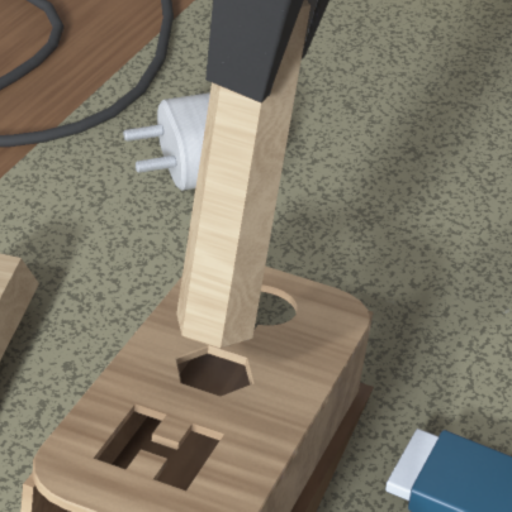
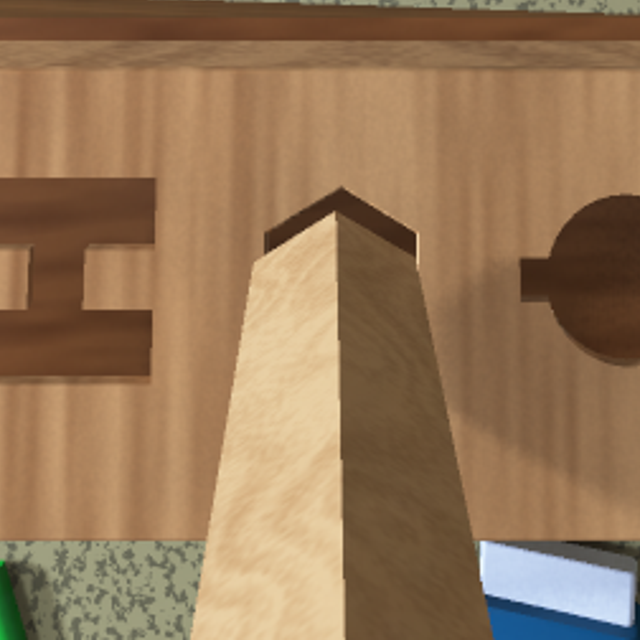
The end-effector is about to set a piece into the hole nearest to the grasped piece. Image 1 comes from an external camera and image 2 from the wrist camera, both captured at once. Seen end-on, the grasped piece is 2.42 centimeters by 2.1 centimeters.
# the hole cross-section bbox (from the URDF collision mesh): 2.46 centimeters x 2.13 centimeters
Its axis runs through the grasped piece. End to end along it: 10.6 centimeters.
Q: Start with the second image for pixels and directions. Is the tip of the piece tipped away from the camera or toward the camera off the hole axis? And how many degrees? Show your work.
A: If it were straight, the piece would be seen about 21° from end-on
It's seen about 21° from end-on
Its tail end leans 21 - 21 = 0°
So: 0 degrees
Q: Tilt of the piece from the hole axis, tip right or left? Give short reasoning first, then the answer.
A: Tip at [334, 306]
50 mm back along its center line: [338, 534]
If it were straight, that would be at [295, 535]
The difference has a component of 41.6 px right
At about 11.36 px/mm, that's 41.6 / 11.36 = 3.7 mm
Its tail end leans asin(3.7 / 50) = 4° that way, so its tip points left
So: Left
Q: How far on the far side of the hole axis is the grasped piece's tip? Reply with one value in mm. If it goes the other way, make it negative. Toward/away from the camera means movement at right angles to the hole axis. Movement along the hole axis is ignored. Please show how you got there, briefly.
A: The second image: tip at [334, 306], hole at [341, 279]
The first image: tip at [213, 329], hole at [214, 370]
Let g be the gap along the axis, d the offset away from the second image's camera, and s the offset to the right in the second image
s ≈ -0.4 mm
In the second image it looks 3.1 mm out along the axis: 0.34 g + 0.94 d = 3.1
In the first image it looks 11.8 mm out along the axis: 0.81 g - 0.26 d + 0.52 s = 11.8
Solving: g = 14.2 mm, d = -1.8 mm
So: -1.8
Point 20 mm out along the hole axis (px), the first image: [222, 315]
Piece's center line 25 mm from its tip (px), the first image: [225, 255]
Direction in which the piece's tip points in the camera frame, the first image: [-0.15, 0.91, 0.39]
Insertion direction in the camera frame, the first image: [-0.13, 0.88, 0.46]
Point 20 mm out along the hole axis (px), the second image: [331, 341]
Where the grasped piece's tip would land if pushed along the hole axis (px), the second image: [341, 265]
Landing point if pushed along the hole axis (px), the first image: [208, 368]
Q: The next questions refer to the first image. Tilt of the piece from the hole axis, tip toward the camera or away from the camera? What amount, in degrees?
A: 4 degrees toward
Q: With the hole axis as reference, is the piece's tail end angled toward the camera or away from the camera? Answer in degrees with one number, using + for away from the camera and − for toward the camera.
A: 4
